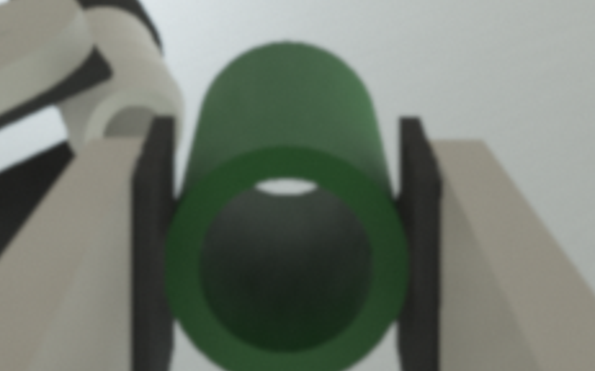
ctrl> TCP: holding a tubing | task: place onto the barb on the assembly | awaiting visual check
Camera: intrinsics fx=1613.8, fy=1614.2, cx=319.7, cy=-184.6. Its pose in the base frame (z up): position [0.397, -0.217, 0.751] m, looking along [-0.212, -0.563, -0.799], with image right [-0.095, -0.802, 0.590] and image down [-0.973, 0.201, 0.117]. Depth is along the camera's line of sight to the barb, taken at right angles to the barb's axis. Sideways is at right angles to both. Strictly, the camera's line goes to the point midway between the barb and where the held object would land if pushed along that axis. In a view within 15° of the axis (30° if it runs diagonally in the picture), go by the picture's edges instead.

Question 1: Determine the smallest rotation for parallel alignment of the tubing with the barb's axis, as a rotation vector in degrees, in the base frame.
[14, -8, 3]

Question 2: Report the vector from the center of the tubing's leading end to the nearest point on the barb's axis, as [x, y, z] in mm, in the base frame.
[1.3, 14.7, -5.5]

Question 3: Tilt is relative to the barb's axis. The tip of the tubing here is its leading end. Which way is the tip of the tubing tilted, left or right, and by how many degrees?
Right, 9 degrees

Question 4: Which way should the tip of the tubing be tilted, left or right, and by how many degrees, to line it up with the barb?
Left, 9 degrees

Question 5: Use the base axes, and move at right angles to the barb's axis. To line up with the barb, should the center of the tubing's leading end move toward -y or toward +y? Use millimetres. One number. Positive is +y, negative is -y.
14.7

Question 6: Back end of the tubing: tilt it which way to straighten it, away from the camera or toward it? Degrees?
Away from the camera, 14°

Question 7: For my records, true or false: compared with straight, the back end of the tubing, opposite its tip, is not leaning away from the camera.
True

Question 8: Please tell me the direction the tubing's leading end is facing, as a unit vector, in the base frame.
[-0.17, -0.56, -0.81]

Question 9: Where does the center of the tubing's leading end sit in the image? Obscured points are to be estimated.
[287, 129]

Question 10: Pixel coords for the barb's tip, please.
[134, 135]

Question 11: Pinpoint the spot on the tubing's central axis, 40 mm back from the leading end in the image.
[286, 246]

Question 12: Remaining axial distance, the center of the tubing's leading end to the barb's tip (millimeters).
3.7 mm

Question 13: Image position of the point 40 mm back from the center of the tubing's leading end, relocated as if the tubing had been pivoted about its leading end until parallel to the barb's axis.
[408, 298]

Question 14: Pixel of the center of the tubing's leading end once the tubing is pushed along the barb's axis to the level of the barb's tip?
[278, 118]

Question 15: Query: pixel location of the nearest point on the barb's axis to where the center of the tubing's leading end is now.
[140, 147]
